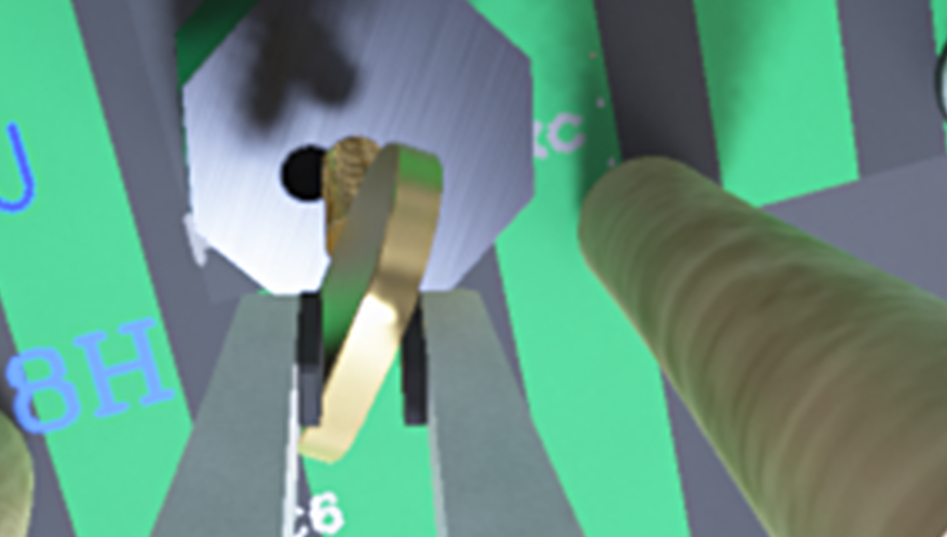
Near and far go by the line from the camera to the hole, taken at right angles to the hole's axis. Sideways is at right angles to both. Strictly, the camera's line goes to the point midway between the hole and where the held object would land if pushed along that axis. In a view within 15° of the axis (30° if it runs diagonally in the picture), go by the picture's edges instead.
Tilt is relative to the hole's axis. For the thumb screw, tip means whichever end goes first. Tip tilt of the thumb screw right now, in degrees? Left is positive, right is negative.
-12°
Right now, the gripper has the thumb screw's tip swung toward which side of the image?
Right
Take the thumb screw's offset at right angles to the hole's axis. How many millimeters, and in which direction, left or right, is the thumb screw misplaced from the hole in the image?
6.1 mm, right
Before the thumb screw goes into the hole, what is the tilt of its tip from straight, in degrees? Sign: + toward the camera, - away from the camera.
+6°
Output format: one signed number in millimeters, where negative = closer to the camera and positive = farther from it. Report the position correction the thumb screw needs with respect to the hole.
3.1
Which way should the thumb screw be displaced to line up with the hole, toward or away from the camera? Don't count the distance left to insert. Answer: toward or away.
away
